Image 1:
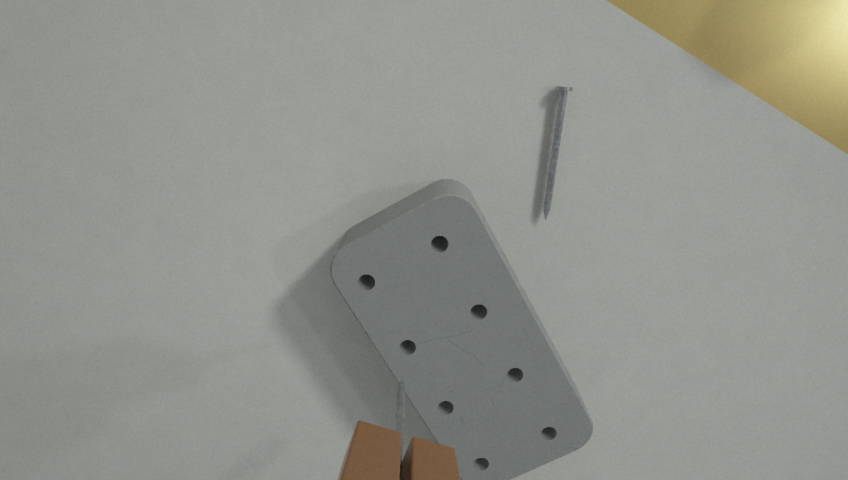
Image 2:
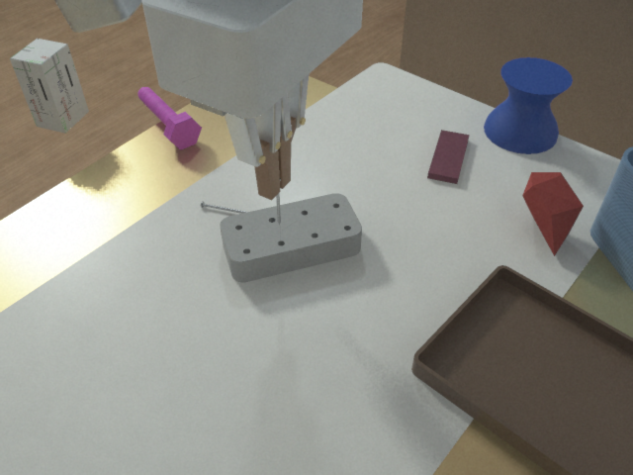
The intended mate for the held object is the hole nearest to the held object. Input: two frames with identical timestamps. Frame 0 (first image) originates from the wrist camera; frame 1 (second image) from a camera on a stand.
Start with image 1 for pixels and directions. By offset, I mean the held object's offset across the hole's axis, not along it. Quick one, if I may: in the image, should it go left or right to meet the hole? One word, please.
right

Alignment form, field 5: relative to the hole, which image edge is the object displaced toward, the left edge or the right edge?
Left edge

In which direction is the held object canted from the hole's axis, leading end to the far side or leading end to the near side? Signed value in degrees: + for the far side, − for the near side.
0
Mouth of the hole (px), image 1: (407, 347)
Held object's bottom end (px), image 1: (401, 380)
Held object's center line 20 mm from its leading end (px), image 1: (399, 427)
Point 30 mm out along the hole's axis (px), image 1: (404, 406)
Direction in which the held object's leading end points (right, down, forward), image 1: [0.00, -0.31, 0.95]
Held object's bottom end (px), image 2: (279, 224)
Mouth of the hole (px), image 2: (281, 243)
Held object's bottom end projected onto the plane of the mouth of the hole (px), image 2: (280, 244)
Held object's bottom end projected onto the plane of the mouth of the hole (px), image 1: (404, 347)

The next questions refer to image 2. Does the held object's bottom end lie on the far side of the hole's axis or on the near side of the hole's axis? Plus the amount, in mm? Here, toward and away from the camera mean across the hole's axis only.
Near side, 1 mm
